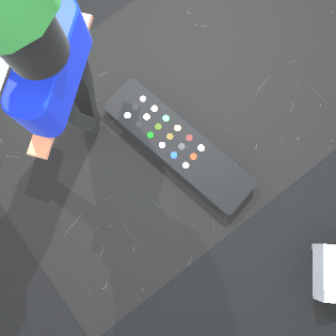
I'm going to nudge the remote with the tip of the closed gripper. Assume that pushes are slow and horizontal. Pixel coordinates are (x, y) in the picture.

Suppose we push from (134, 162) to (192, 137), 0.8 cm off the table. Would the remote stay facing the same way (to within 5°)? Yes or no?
No
